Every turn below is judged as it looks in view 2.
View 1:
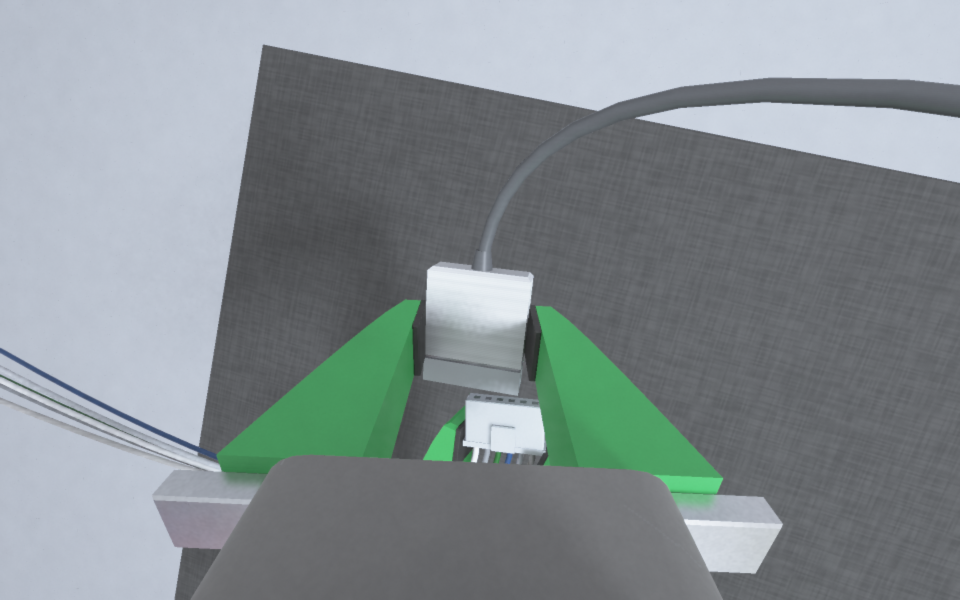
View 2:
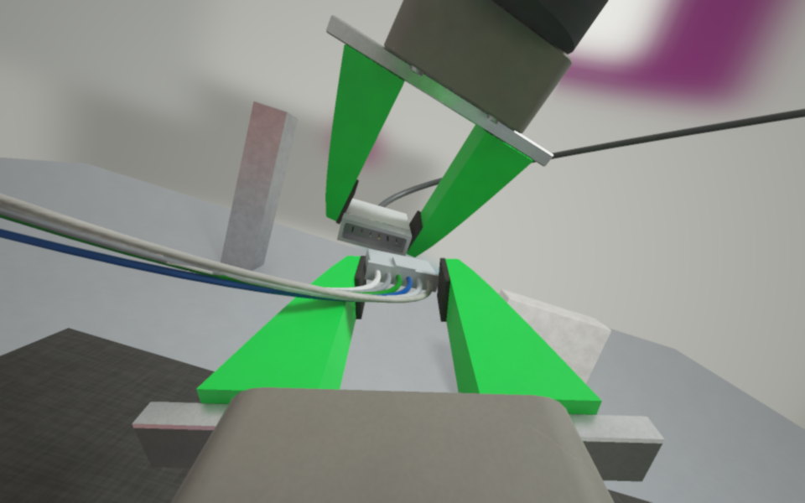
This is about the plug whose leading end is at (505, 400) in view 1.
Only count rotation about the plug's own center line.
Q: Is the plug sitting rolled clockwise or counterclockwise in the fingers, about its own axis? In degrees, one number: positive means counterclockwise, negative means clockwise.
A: -14.1
